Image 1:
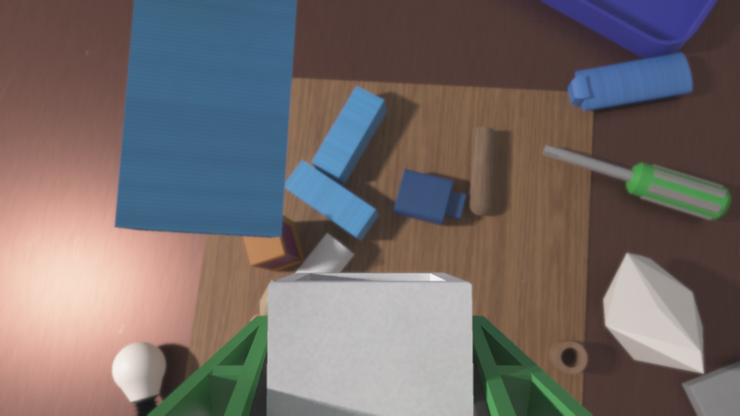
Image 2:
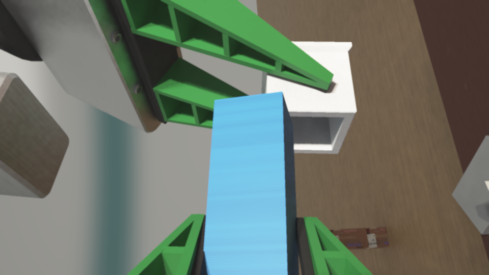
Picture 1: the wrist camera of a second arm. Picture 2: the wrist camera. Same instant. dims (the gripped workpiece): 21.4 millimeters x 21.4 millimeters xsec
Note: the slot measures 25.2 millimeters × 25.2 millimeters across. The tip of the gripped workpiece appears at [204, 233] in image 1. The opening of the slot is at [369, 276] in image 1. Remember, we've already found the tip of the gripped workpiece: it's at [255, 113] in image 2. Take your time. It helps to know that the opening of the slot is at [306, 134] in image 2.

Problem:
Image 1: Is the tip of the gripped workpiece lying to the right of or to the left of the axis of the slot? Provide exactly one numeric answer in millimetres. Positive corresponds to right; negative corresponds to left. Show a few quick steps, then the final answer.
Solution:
Tip at [204, 233], slot at [369, 276]
Gap along the axis ≈ 7.6 mm
Pushed straight in, it lands at [203, 284]
Its miss has a component of 165.0 px left
Scale that way ≈ 5.97 px/mm
Offset = 165.0 / 5.97 = 27.6 mm
So: -27.6

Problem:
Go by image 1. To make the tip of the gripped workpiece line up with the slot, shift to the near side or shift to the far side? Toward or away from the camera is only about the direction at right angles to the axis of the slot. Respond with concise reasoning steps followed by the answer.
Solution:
Image 1: tip at [204, 233], slot at [369, 276]
Image 2: tip at [255, 113], slot at [306, 134]
Let g be the gap along the axis, d the offset away from image 1's camera, and s the offset to the right in image 1
s ≈ -27.6 mm
In image 1 it looks 6.5 mm out along the axis: 1.0 g + 0.05 d + 0.01 s = 6.5
In image 2 it looks -15.9 mm across the axis (right is positive): 1.0 d - 0.03 s = -15.9
Solving: g = 7.6 mm, d = -16.7 mm
So: far side

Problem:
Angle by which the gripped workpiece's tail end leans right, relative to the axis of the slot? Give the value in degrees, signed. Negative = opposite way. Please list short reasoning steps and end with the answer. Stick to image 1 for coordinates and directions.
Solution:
Tip at [204, 233]
30 mm back along its center line: [218, 41]
If it were straight, that would be at [207, 40]
The difference has a component of 10.8 px right
At about 6.61 px/mm, that's 10.8 / 6.61 = 1.6 mm
Its tail end leans asin(1.6 / 30) = 3° that way, so its tip points left
So: 3

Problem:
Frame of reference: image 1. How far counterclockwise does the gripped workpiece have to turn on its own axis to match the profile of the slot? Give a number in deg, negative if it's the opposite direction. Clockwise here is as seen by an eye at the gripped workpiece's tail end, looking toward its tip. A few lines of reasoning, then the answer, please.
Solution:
Across its tip, its midline runs from [128, 229] to [275, 237]
Matched to the slot, that would run from [133, 229] to [274, 237]
So it's rolled about 14° counterclockwise
So: -14

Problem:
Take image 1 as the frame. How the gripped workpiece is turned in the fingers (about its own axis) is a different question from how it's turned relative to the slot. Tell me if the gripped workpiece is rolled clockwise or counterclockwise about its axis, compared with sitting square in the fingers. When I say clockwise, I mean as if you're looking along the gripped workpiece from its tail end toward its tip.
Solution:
counterclockwise
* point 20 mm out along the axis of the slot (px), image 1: [369, 170]
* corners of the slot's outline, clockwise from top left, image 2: [276, 116], [344, 117], [331, 150], [272, 149]
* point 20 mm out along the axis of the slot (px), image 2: [308, 180]
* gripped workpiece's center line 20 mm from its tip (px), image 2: [255, 169]
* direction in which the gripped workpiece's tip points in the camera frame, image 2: [0.02, -0.89, 0.46]
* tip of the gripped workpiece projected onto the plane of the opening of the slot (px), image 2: [256, 94]

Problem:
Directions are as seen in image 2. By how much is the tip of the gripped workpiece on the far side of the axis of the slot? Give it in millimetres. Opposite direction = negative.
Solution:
-26.9

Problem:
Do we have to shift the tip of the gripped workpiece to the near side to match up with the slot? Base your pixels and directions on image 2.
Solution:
no
